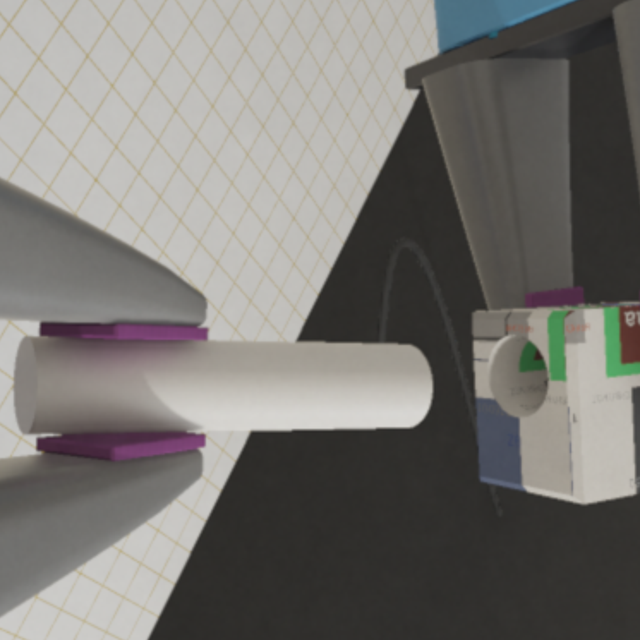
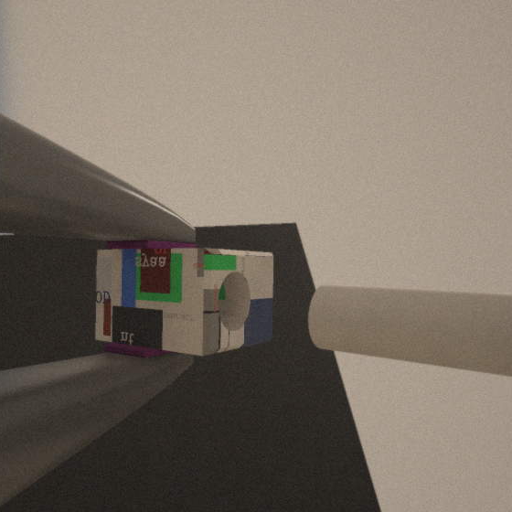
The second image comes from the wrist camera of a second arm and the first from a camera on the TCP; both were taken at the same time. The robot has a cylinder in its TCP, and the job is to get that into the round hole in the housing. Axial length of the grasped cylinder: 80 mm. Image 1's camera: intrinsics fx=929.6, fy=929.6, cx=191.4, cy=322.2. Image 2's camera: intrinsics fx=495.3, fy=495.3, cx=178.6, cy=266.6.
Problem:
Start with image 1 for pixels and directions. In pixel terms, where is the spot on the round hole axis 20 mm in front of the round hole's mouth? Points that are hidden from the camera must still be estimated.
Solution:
[443, 384]

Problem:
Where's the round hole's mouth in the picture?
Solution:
[516, 376]

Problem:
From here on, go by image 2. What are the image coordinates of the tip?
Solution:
[324, 316]

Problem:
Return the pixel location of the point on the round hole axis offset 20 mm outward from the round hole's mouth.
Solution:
[297, 305]

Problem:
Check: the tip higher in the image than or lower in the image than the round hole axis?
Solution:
Lower

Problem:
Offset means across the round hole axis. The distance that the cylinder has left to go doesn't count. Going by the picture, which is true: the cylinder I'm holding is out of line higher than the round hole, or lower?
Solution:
lower

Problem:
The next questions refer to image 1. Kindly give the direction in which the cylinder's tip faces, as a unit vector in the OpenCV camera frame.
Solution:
[0.91, 0.03, 0.41]

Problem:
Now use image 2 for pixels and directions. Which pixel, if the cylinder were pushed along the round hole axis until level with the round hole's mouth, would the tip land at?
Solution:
[234, 309]

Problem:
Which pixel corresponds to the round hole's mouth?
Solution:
[235, 301]

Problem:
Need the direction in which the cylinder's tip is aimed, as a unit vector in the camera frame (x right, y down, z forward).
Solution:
[-0.72, -0.02, 0.69]

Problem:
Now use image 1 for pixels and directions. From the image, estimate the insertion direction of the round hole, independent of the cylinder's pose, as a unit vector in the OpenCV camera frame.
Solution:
[0.91, -0.06, 0.42]

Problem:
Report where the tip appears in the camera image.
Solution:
[405, 385]

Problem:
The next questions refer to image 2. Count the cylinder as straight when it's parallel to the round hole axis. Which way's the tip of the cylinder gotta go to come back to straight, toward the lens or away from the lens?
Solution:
Toward

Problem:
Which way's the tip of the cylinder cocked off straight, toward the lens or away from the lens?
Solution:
Away

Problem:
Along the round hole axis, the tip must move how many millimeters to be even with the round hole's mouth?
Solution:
27.9 mm

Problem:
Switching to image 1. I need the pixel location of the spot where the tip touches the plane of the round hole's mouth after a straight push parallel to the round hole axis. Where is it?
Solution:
[508, 374]

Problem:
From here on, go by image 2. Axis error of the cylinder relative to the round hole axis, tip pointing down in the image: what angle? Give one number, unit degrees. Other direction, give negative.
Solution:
-1

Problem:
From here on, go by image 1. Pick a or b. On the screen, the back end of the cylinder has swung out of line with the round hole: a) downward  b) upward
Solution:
b
